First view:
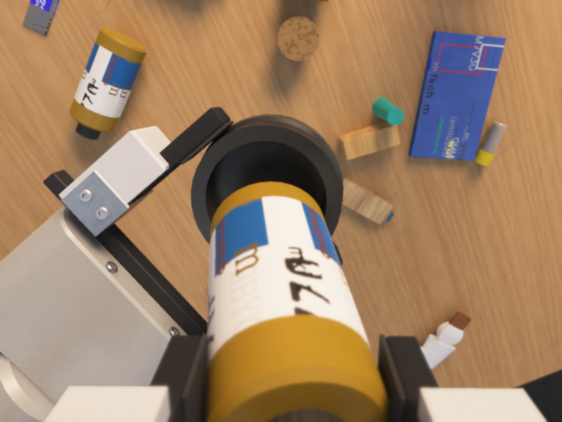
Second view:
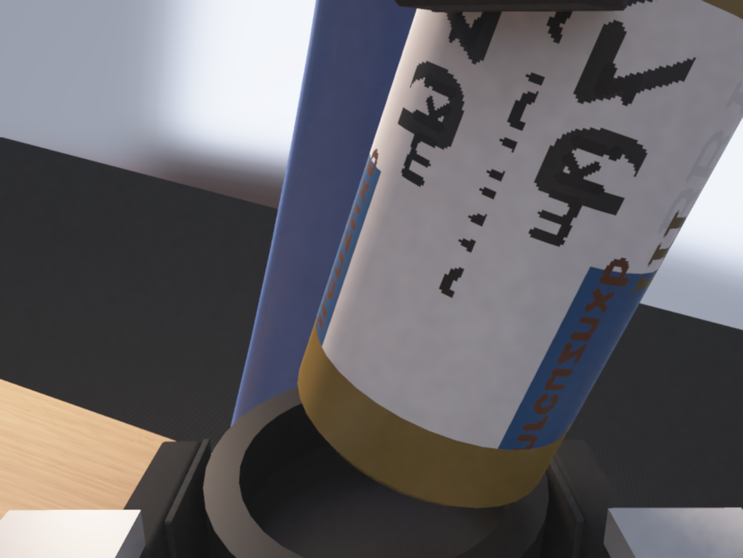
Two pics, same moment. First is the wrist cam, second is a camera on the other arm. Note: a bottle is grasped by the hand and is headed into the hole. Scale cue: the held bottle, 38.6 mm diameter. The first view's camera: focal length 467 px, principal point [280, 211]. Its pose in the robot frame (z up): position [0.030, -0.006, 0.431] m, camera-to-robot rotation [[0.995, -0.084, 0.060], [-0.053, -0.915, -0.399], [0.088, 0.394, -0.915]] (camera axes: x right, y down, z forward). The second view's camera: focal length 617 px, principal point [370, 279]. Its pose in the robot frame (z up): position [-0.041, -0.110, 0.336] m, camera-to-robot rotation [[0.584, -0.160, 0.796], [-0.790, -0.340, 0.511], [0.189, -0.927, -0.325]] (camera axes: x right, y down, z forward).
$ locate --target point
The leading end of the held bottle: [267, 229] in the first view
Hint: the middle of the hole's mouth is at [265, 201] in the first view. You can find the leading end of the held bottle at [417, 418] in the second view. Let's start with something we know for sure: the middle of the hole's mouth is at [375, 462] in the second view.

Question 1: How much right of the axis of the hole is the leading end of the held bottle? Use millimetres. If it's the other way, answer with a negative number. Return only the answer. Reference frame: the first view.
3.4
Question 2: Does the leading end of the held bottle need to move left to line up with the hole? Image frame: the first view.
Yes
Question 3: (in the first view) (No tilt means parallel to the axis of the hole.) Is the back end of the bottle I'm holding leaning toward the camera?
No.
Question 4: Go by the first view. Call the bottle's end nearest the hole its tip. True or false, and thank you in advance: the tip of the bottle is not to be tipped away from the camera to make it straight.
False
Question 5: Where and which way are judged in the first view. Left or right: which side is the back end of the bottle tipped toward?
Right
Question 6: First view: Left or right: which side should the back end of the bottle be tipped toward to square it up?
Left
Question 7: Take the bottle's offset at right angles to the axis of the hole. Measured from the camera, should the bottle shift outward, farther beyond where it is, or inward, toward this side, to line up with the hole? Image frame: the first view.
Inward
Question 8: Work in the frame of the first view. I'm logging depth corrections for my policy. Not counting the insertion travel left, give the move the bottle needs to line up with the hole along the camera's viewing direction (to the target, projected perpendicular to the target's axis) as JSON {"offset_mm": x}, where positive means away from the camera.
{"offset_mm": -5.9}
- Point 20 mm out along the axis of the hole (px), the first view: [259, 219]
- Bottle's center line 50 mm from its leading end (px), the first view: [285, 340]
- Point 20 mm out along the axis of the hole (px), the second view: [378, 354]
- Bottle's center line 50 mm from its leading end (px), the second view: [559, 92]
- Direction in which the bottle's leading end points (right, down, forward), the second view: [-0.31, 0.87, 0.38]
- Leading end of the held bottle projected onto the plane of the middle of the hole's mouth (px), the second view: [414, 475]
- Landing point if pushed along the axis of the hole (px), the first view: [270, 219]
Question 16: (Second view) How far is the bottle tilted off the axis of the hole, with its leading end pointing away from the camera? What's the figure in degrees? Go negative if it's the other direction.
0.5
